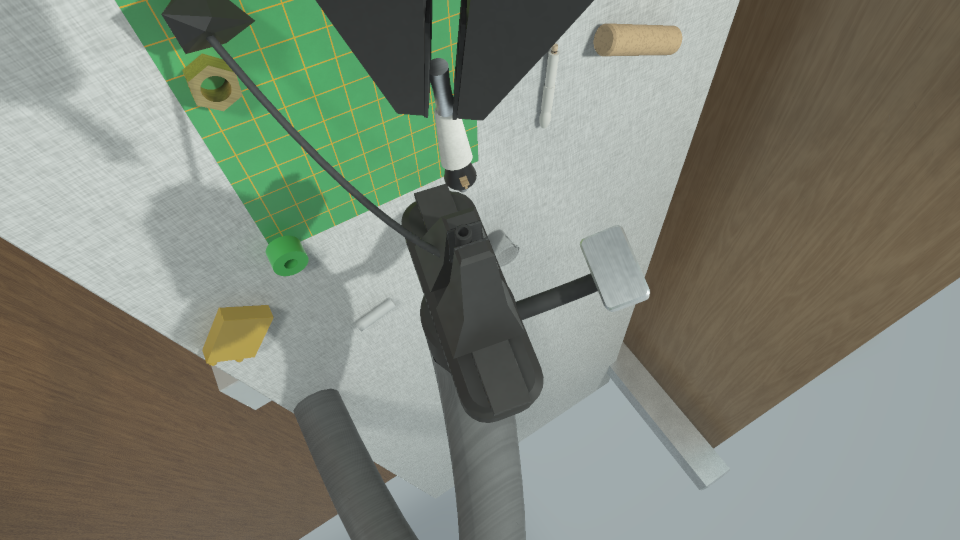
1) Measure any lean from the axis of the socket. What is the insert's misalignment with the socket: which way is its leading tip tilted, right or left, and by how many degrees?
Right, 5 degrees
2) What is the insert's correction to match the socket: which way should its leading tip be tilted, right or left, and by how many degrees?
Left, 5 degrees
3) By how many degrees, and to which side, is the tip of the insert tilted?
5° to the right
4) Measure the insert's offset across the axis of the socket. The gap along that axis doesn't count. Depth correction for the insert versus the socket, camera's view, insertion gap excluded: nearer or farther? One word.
nearer
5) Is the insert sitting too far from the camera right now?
Yes
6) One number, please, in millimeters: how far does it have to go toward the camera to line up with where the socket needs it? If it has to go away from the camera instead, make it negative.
+8.2 mm
